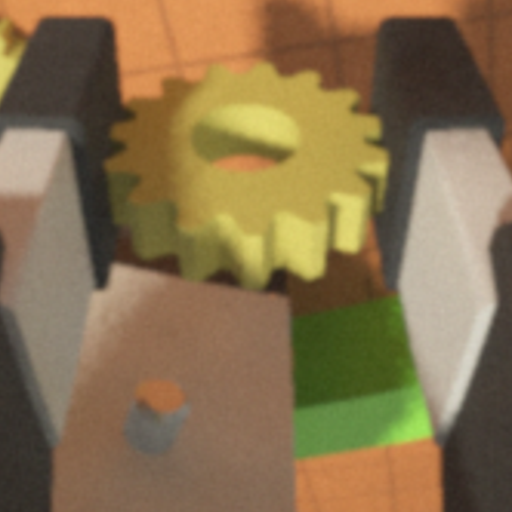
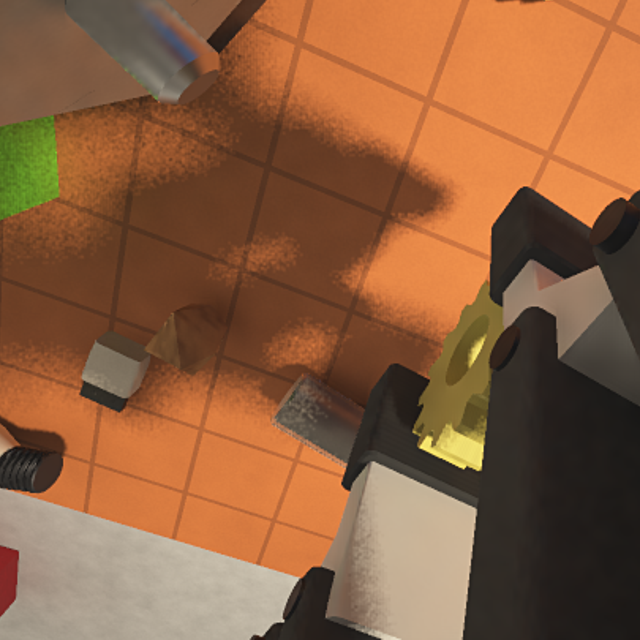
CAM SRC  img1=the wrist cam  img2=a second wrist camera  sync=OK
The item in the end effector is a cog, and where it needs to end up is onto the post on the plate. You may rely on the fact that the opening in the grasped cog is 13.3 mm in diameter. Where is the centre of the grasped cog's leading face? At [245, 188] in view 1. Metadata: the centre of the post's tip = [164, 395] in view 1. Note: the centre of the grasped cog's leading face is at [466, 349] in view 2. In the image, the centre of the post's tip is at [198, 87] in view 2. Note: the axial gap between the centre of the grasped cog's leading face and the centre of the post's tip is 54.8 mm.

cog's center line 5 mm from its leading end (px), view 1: [245, 158]
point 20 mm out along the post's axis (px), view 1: [189, 336]
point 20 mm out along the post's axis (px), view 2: [308, 195]
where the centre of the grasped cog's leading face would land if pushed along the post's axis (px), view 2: [199, 84]
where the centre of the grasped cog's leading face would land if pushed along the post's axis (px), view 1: [161, 398]

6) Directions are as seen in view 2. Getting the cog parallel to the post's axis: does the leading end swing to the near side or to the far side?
near side

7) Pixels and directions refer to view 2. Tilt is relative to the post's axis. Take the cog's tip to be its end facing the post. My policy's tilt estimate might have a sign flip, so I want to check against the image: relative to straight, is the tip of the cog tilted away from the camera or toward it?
The tip is tilted away from the camera.

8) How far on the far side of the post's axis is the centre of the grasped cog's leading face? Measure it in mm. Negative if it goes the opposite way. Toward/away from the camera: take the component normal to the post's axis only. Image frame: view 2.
-0.8

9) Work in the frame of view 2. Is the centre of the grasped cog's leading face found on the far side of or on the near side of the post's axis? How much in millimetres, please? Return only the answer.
near side, 0.8 mm

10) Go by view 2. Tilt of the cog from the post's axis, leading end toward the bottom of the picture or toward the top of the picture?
down

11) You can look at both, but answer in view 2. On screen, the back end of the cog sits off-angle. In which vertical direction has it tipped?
Up

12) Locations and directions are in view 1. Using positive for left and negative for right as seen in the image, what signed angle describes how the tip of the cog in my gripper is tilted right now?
-15.8°

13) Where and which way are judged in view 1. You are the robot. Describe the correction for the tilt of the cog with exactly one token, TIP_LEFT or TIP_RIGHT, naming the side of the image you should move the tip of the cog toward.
TIP_LEFT
